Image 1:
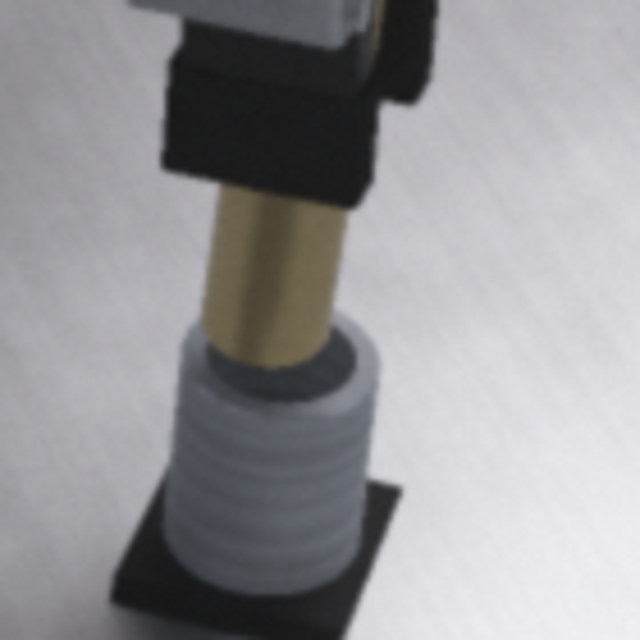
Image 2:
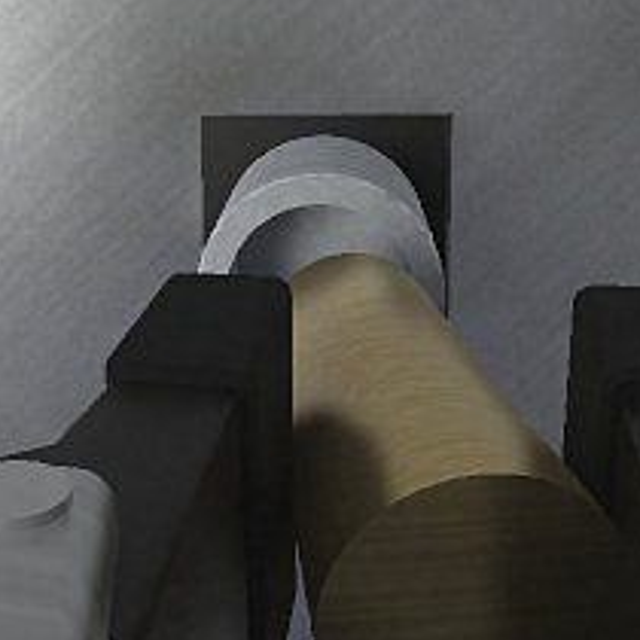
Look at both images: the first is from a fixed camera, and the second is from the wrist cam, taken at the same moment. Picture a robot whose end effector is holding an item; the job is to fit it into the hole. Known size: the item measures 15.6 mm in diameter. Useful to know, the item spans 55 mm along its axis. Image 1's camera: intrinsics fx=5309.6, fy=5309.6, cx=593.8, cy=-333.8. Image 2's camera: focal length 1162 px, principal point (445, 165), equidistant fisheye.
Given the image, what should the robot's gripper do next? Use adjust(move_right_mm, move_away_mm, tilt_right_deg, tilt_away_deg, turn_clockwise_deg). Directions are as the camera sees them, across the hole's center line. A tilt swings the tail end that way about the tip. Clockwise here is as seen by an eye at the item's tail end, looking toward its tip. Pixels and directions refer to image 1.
adjust(2.4, 2.4, -2, 6, 0)
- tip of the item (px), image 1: (265, 320)
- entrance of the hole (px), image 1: (281, 355)
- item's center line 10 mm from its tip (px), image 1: (274, 259)
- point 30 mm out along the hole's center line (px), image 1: (304, 153)
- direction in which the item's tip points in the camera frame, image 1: [-0.15, 0.79, 0.59]
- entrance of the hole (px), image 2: (320, 297)
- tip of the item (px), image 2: (350, 337)
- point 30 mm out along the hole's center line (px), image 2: (314, 410)
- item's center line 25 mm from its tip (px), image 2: (389, 425)
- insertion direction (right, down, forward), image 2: [-0.09, -0.16, 0.98]
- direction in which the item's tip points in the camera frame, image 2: [-0.19, -0.11, 0.98]
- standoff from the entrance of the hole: 6.8 mm
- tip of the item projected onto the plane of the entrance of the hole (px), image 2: (350, 315)
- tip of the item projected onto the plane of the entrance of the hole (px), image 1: (260, 365)
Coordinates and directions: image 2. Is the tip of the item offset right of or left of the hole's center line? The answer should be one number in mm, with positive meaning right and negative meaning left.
2.9
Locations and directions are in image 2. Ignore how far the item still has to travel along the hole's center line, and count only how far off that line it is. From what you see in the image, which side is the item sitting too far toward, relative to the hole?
The right
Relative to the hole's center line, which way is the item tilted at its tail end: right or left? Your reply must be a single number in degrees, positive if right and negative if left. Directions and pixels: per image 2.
6
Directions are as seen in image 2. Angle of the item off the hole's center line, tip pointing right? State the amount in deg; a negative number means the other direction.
-6
